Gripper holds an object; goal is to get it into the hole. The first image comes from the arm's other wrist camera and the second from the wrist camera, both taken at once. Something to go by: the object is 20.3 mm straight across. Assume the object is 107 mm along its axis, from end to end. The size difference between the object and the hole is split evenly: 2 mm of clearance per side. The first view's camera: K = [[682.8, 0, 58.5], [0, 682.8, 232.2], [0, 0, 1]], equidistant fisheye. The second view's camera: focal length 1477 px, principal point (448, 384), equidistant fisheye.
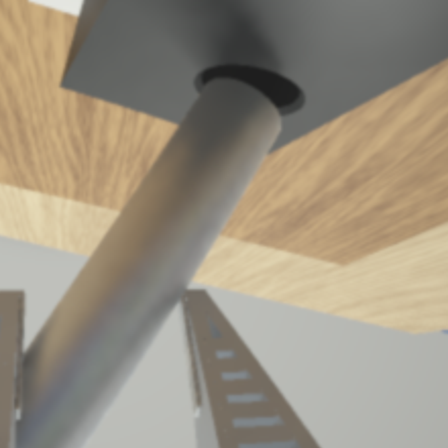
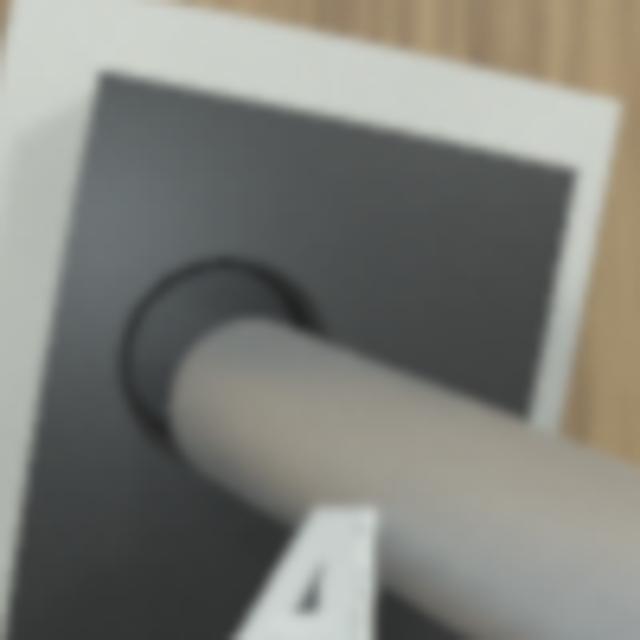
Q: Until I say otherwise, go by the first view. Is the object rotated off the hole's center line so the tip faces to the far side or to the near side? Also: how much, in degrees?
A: 11 degrees to the far side
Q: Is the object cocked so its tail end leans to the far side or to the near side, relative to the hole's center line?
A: near side
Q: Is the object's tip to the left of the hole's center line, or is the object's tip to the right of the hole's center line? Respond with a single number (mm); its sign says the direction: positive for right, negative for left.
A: -1.1
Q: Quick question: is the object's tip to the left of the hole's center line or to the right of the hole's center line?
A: left
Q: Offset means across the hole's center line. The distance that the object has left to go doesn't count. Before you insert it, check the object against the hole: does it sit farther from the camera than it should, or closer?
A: Closer
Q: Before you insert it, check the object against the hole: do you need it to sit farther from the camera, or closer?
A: Farther
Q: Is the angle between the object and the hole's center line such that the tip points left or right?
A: right
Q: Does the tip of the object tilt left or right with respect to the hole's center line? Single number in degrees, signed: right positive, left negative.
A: 18
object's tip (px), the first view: (241, 109)
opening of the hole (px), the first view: (249, 92)
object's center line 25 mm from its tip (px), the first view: (190, 191)
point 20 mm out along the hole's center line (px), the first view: (236, 169)
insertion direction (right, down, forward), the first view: [0.24, -0.95, 0.19]
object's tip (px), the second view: (246, 401)
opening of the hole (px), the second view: (226, 365)
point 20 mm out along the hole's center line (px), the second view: (242, 381)
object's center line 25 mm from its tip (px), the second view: (348, 452)
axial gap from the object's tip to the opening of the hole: 6.8 mm
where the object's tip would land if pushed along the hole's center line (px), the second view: (241, 394)
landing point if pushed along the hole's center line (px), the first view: (246, 84)
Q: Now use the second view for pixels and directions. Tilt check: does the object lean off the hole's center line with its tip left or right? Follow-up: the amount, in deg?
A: 20 degrees left
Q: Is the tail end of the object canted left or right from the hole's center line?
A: right
